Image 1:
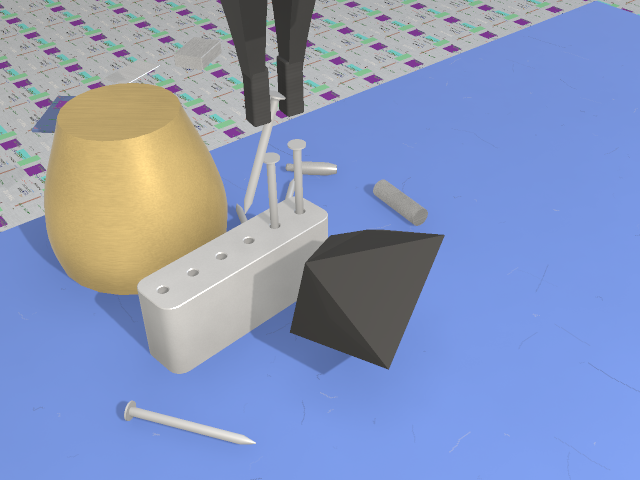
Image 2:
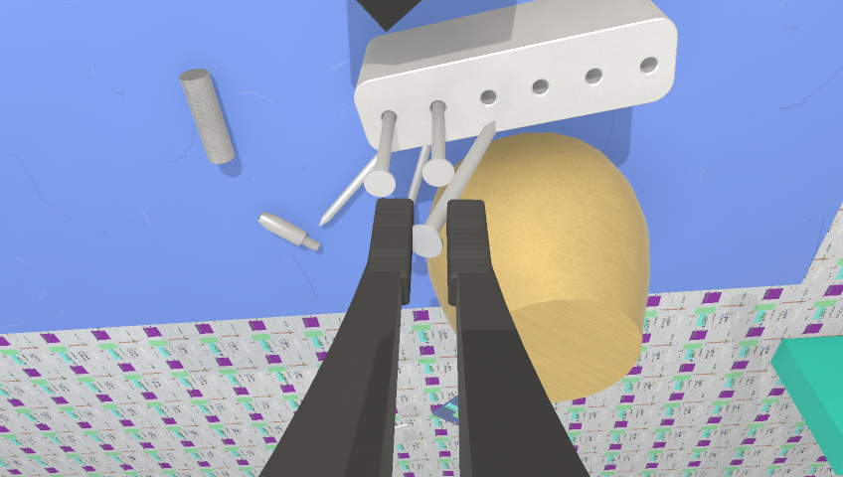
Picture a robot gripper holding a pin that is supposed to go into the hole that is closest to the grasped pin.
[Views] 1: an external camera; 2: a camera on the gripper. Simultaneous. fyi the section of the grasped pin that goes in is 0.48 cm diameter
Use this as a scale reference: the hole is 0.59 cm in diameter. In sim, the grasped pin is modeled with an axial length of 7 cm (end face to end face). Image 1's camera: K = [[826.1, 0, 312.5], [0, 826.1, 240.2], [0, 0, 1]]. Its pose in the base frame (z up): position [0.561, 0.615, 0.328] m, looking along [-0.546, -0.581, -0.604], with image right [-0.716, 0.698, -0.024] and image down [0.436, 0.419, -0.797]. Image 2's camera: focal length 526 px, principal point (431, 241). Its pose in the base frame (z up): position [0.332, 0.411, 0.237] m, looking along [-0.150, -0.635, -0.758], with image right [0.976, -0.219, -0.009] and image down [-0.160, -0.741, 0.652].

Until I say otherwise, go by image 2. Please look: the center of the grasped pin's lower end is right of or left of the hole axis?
Right
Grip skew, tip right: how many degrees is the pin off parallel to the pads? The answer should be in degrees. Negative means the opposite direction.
+20
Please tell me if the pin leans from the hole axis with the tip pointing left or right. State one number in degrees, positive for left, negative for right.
-20
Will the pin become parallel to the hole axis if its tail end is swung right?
Yes
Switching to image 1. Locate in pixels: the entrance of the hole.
(248, 240)
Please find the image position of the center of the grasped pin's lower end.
(245, 213)
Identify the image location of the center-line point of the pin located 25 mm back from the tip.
(255, 172)
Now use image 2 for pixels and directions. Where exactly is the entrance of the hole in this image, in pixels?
(488, 98)
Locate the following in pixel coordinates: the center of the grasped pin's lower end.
(494, 121)
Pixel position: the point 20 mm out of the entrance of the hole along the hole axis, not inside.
(492, 123)
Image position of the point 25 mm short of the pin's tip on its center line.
(473, 156)
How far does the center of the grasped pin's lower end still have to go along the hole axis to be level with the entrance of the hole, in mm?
19 mm
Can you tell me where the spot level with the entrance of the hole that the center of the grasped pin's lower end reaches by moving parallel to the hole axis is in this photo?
(490, 98)
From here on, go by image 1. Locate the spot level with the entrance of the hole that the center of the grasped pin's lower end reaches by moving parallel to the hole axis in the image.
(247, 240)
